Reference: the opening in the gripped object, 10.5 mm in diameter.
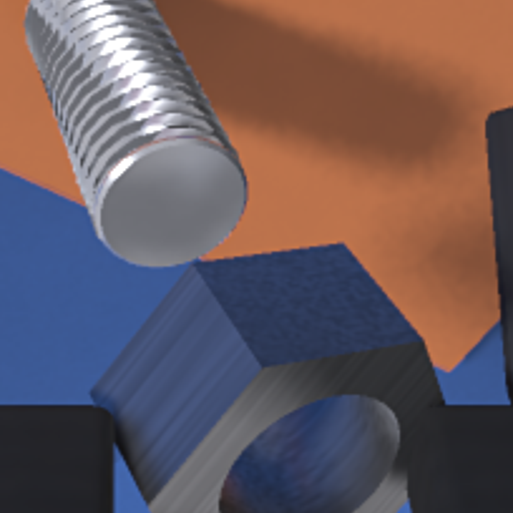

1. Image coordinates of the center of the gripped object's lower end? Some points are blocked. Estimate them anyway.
(239, 362)
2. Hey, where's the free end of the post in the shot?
(173, 207)
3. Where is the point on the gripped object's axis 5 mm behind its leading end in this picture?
(279, 425)
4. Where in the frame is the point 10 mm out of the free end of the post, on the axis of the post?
(222, 315)
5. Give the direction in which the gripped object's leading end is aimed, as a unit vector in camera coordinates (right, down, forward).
[-0.37, -0.50, 0.78]
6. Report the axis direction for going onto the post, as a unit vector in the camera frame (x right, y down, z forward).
[-0.24, -0.50, 0.83]
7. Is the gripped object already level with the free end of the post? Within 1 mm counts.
No
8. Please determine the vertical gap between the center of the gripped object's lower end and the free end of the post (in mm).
10 mm
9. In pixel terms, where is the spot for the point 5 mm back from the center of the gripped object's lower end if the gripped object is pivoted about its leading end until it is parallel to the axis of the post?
(267, 427)
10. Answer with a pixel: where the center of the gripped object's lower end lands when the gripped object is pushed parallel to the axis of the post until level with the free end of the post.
(192, 257)
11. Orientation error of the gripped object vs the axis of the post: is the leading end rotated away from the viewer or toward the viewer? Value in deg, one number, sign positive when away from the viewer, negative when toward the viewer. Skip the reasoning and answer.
-4
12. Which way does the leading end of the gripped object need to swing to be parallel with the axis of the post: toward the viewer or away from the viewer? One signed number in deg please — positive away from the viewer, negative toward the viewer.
4
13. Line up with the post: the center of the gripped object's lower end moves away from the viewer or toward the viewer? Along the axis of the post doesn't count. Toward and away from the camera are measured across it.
Toward
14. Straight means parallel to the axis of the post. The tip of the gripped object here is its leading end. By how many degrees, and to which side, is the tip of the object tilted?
7° to the left
